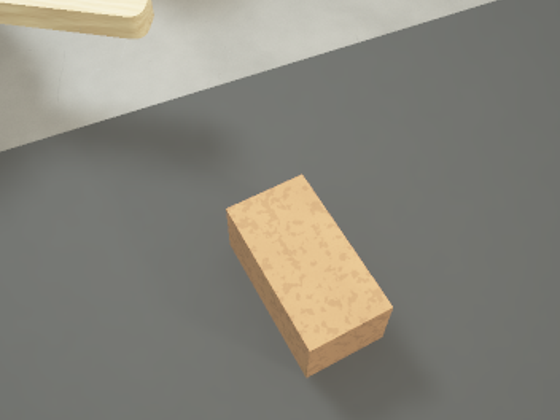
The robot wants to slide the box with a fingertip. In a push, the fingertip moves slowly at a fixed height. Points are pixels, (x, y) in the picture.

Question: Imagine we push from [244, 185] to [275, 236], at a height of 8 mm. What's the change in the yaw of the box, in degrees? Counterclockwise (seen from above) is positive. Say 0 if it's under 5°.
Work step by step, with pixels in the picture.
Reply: In the picture, it goes mostly down.
The center of mass is at [304, 273]. Projected to the push's height, it's at [303, 280].
The push's line passes through the center of mass.
Pushing down, through the center of mass, slides it with almost no turn.
Answer: 0
